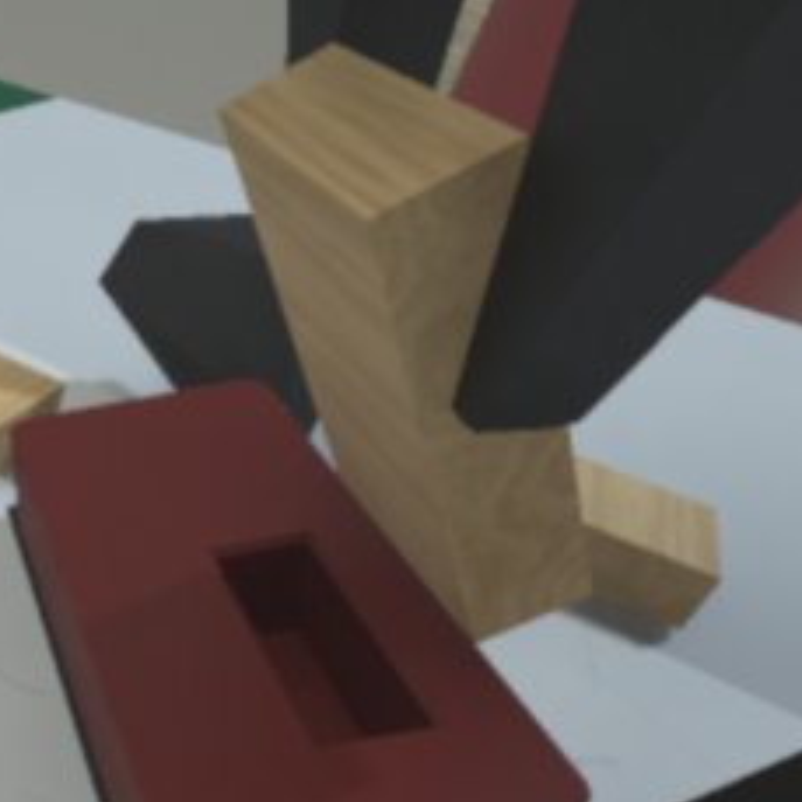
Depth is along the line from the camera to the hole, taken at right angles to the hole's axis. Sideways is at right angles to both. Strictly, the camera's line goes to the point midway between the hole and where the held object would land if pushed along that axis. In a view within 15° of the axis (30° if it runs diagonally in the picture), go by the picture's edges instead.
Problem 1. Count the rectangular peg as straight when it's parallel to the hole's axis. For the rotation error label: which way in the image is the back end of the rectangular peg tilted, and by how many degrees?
Left, 17°

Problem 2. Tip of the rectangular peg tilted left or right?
Right

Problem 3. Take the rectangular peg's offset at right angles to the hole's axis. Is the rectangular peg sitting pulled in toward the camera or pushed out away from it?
Pushed out away from the camera, 9.7 mm.

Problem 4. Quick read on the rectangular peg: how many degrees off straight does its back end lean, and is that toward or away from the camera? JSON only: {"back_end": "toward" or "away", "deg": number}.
{"back_end": "toward", "deg": 11}

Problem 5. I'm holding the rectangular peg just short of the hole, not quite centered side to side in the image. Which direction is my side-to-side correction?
Leftward.

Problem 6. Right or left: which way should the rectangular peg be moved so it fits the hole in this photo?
left
